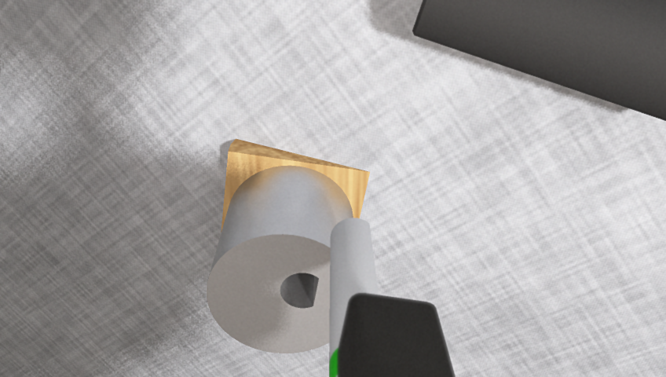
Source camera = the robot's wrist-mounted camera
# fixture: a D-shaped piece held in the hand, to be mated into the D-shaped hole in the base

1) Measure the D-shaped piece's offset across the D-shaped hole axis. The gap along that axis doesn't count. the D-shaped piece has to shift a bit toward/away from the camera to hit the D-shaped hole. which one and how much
away, 17.7 mm
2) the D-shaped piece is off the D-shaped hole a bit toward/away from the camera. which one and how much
toward, 17.7 mm
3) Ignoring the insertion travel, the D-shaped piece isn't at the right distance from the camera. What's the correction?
Move it farther from the camera.
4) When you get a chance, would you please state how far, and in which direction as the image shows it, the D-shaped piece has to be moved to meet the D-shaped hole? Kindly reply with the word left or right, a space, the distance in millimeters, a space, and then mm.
left 12.4 mm
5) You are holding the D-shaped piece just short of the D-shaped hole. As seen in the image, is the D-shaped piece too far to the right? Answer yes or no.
Yes
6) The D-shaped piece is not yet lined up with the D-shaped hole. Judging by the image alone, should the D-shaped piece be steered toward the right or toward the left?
Toward the left
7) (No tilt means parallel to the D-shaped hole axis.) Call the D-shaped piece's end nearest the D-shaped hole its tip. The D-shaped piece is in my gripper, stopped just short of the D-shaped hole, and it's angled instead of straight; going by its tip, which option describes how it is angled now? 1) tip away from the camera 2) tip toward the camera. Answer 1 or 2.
1
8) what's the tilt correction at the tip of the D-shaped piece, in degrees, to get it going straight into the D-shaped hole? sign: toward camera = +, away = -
+5°
